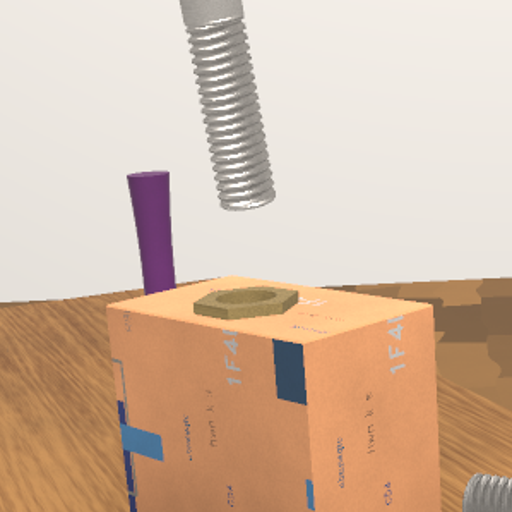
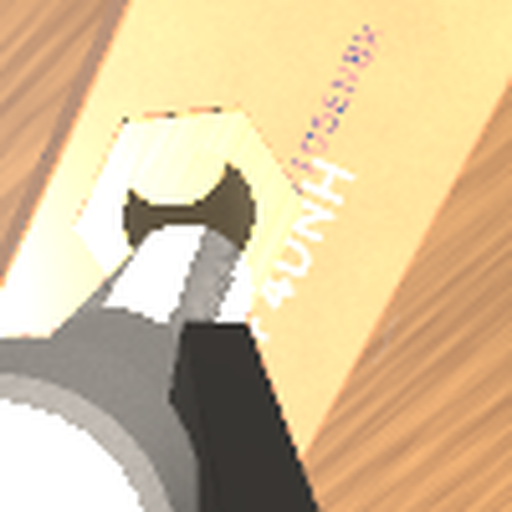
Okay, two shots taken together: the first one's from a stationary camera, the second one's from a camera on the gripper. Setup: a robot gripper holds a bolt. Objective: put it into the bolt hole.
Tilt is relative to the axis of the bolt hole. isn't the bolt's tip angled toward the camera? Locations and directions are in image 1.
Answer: no
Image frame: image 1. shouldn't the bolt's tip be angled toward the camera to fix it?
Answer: yes
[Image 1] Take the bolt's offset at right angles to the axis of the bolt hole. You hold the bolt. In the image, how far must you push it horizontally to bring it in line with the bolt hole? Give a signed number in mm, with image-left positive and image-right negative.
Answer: +2.8 mm
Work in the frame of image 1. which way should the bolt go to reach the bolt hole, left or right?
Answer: left
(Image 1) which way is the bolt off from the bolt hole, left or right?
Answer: right
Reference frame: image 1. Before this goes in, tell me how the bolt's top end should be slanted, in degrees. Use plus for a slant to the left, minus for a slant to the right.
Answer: -6°
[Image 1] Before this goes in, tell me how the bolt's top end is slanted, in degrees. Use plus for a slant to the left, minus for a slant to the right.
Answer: +6°
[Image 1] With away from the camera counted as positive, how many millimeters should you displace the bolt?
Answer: 2.8 mm
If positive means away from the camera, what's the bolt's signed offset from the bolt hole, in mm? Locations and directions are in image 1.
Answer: -2.8 mm
